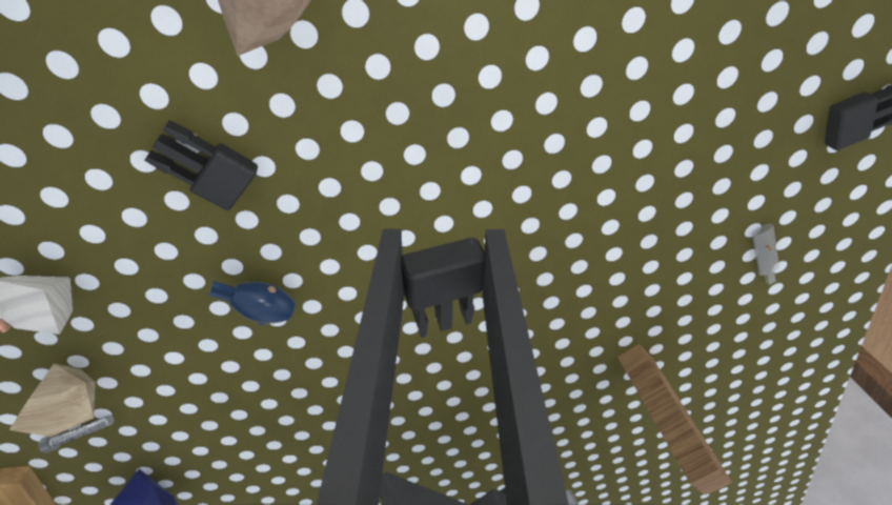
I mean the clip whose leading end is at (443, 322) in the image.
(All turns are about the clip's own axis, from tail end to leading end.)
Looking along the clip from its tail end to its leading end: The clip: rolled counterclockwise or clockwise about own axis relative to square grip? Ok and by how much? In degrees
counterclockwise, 19°
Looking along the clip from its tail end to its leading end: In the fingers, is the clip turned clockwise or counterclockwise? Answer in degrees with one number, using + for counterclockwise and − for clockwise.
19
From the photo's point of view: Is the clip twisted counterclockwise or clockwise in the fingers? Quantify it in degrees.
counterclockwise, 19°
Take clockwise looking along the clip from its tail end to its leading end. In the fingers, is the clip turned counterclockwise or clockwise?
counterclockwise
